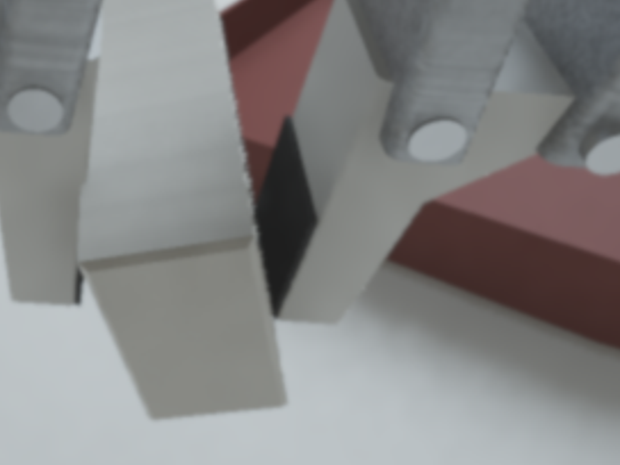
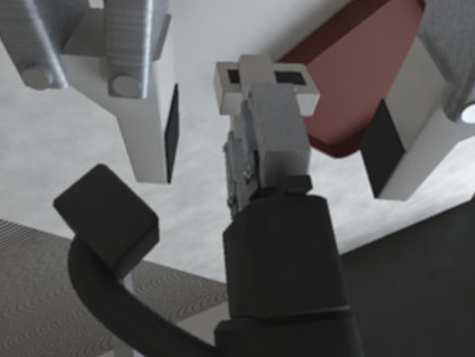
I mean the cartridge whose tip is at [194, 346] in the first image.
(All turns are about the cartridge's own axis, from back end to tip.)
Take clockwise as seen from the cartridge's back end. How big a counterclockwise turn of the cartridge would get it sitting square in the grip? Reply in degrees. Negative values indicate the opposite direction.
20
